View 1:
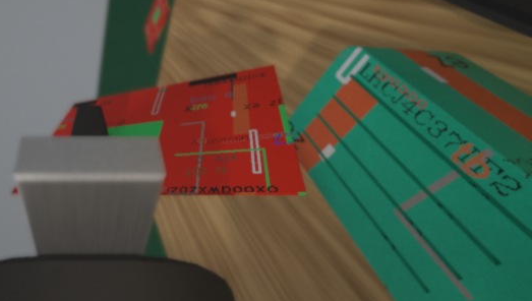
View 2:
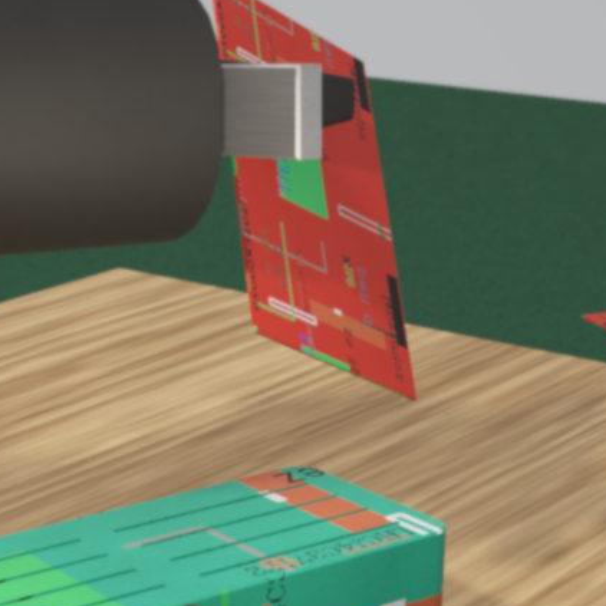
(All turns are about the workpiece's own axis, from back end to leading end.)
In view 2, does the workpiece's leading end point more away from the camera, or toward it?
Toward

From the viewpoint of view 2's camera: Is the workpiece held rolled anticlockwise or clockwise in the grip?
Clockwise

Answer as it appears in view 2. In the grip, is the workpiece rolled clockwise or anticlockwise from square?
Clockwise
